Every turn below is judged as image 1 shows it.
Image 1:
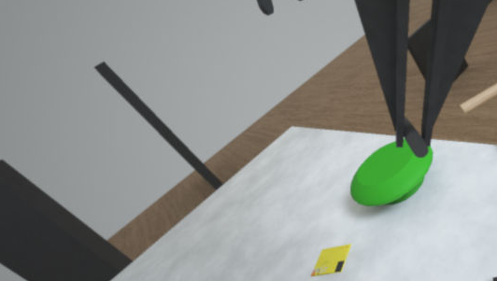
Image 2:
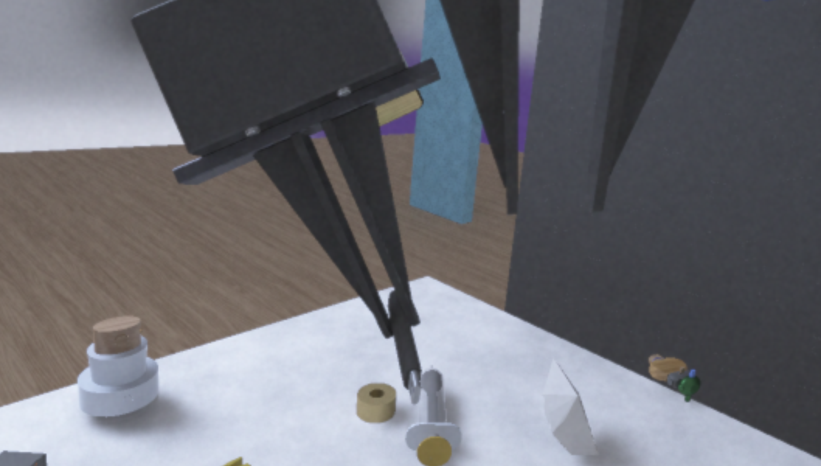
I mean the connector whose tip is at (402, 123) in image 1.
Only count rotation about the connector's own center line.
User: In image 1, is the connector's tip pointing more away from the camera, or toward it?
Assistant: away

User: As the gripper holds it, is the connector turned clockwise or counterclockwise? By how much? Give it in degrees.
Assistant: 30 deg counterclockwise
